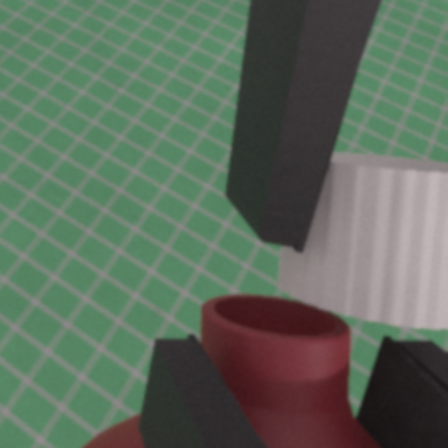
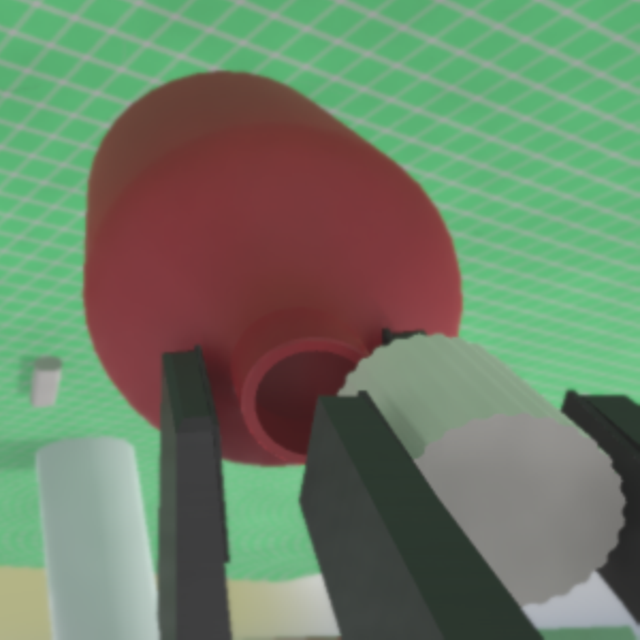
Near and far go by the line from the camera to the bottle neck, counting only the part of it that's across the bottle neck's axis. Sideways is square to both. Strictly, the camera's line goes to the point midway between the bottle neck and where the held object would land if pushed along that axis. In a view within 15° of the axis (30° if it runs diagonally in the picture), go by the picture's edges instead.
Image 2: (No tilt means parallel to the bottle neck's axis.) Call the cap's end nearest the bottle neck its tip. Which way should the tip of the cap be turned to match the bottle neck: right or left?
Right
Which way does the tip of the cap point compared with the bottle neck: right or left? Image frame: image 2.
Left
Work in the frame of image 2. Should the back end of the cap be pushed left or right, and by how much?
Left, 4°
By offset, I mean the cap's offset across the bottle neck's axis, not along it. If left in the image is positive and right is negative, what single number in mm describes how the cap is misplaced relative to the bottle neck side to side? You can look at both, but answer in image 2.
-12.2 mm
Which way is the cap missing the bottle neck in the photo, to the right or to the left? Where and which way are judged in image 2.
It's missing it to the right.
